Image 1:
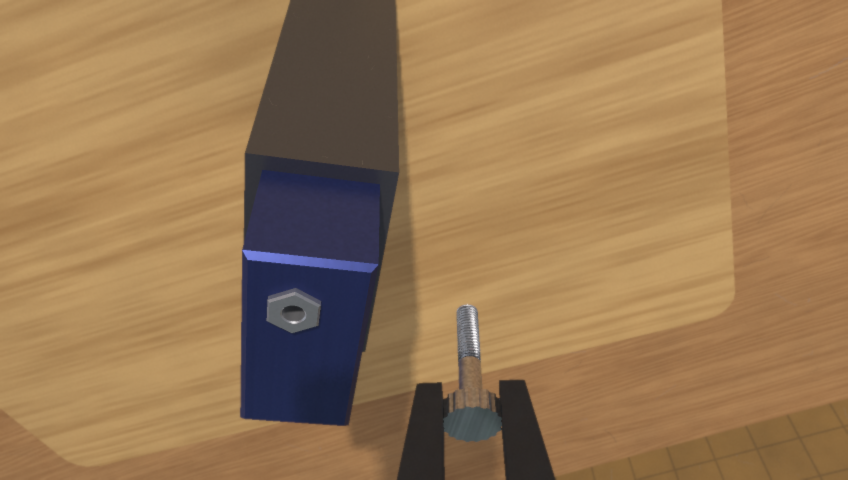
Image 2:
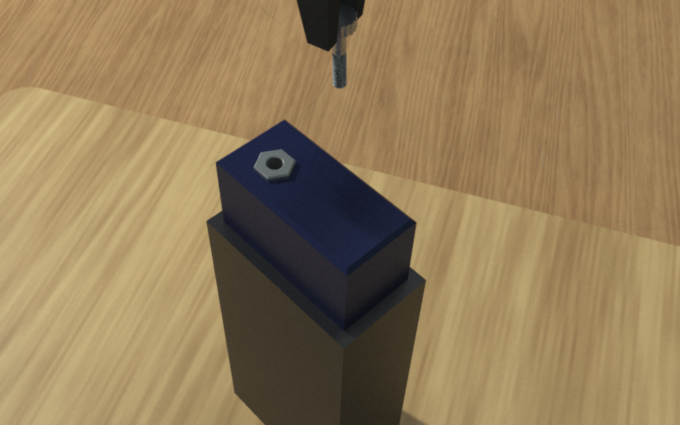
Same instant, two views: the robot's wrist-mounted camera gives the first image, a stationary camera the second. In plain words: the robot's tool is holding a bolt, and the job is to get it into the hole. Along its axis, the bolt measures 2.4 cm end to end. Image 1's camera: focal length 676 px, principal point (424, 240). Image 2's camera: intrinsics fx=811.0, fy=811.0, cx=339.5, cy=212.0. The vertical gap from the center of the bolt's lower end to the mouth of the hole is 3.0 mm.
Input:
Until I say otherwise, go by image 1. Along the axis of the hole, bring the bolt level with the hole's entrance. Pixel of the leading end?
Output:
(465, 299)
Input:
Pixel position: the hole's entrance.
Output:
(293, 314)
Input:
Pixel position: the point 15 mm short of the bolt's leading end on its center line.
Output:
(470, 376)
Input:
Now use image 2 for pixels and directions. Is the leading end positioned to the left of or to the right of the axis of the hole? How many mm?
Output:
right, 17.8 mm
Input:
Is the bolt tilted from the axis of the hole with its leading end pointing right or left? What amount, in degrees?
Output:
right, 2°
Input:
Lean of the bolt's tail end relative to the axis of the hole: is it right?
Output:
no
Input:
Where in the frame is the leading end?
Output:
(339, 84)
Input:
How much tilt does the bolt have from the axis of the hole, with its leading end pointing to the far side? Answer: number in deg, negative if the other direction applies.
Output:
3
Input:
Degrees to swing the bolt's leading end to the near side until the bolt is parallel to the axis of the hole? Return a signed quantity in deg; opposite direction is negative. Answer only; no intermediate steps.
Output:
3
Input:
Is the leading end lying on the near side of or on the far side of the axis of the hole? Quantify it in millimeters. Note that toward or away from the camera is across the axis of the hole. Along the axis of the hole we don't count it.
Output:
far side, 27.4 mm
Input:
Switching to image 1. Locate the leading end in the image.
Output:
(467, 311)
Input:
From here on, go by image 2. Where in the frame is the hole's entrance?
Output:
(274, 162)
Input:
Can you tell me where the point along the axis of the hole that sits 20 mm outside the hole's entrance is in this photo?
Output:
(271, 106)
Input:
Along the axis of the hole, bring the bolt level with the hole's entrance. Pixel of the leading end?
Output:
(339, 92)
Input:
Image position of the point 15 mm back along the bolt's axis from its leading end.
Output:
(339, 43)
